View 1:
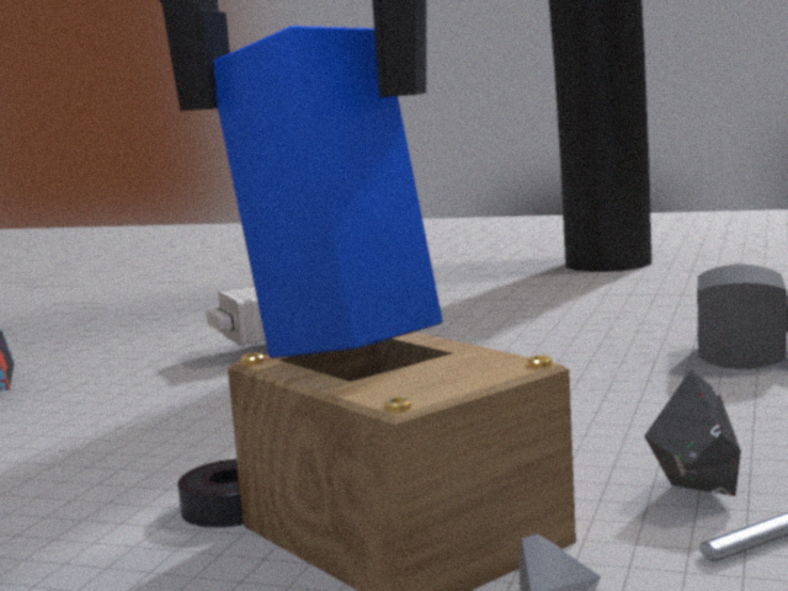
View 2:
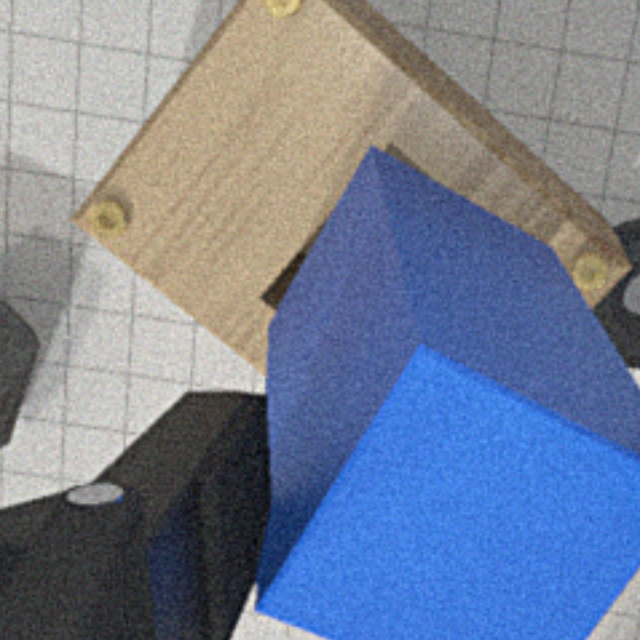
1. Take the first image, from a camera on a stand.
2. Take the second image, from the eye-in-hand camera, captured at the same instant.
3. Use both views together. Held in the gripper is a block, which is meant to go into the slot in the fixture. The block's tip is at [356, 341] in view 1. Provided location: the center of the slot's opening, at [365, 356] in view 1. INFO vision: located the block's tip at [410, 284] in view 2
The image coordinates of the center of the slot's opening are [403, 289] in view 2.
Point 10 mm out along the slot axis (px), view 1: [362, 323]
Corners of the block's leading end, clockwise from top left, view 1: [272, 358], [356, 335], [440, 324], [356, 348]
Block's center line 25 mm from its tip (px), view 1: [339, 256]
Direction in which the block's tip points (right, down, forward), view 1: [0.20, 0.98, 0.04]
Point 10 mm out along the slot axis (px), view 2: [399, 302]
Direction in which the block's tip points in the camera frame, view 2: [-0.15, -0.45, 0.88]
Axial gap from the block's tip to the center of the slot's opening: 5.1 mm
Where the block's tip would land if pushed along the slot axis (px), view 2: [412, 278]
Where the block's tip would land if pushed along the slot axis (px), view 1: [358, 358]
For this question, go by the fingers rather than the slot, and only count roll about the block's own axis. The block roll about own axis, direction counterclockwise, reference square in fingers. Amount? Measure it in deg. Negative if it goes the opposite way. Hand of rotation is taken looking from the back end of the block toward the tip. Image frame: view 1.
-31
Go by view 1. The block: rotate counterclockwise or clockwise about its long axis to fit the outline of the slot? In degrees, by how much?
10° clockwise
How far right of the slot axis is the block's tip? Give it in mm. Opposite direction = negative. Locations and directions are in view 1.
-2.1
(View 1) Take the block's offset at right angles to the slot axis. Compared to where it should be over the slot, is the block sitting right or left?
left
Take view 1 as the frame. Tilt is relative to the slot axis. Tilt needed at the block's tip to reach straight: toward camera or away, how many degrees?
Away, 9°
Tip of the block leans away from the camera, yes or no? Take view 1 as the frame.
No
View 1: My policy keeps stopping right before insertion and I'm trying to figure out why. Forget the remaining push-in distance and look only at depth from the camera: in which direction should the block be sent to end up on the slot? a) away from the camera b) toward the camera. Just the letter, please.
a
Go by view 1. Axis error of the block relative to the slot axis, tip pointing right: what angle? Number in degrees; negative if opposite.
7
